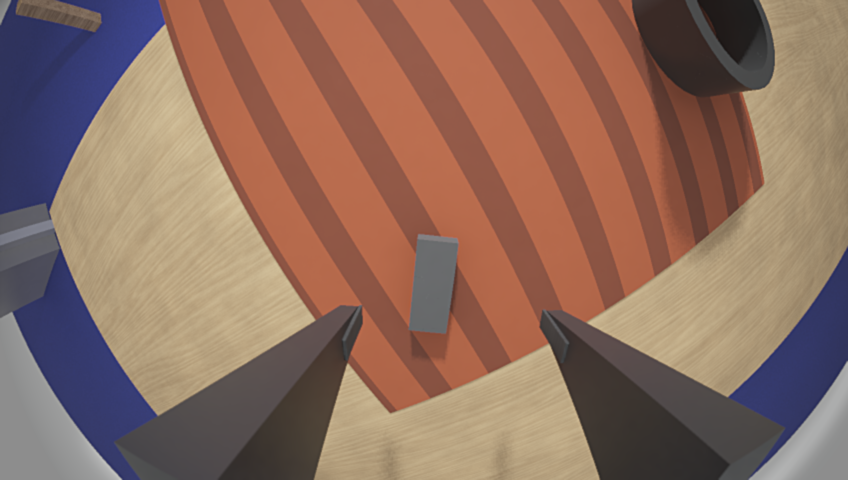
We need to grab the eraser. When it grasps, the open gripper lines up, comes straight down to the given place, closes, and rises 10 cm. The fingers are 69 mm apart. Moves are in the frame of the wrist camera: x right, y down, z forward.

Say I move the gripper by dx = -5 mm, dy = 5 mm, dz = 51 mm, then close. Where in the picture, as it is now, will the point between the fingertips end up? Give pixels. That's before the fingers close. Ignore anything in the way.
(435, 303)

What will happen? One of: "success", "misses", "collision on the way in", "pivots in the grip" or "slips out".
success

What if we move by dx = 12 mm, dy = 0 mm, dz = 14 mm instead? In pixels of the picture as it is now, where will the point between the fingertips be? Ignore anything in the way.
(477, 309)

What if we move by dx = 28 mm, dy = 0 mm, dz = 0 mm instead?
(524, 315)

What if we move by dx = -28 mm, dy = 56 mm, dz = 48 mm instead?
(394, 391)

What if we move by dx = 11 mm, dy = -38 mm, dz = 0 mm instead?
(482, 217)

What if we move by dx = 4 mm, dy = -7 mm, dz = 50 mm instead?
(451, 283)

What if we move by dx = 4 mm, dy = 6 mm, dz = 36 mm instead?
(454, 312)

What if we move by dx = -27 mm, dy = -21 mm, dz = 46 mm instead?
(393, 256)

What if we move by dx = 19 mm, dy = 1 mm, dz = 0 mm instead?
(503, 319)
